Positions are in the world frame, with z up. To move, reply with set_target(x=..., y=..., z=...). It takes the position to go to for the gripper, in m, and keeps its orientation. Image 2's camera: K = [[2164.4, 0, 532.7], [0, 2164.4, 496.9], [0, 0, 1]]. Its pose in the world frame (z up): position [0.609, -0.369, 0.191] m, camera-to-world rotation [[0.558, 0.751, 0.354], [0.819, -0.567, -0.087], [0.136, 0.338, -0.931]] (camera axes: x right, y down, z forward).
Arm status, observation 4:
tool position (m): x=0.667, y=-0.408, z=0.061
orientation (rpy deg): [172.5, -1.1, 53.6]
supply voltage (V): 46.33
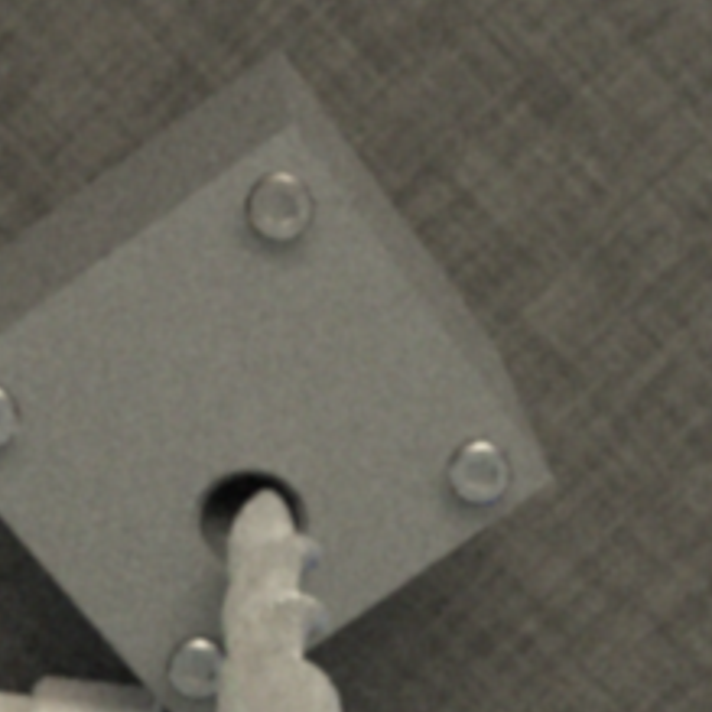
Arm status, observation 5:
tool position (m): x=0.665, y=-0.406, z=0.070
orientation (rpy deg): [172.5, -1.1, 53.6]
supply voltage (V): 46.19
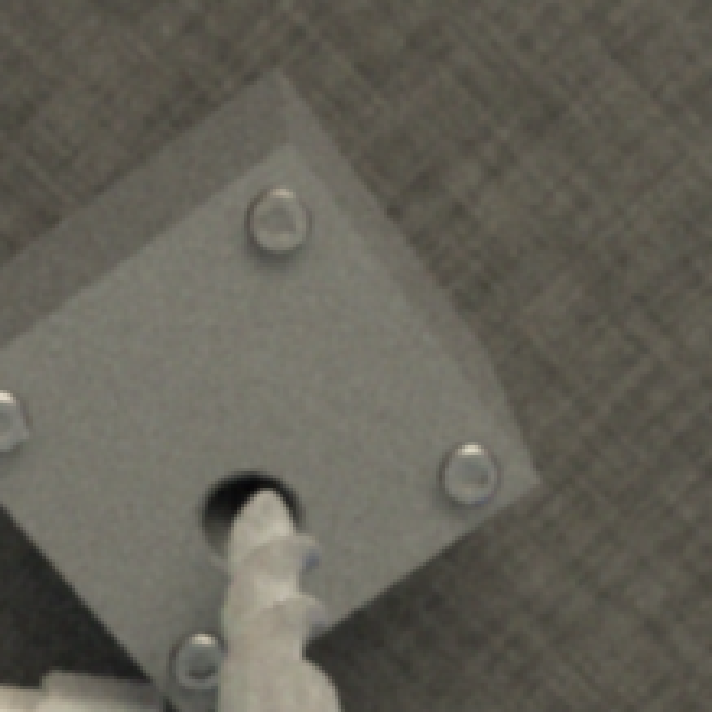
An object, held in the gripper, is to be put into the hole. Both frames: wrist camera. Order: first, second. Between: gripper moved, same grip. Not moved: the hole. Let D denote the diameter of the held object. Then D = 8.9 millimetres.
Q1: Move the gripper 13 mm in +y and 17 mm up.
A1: set_target(x=0.665, y=-0.393, z=0.087)

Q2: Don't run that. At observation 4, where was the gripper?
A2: x=0.667, y=-0.408, z=0.061
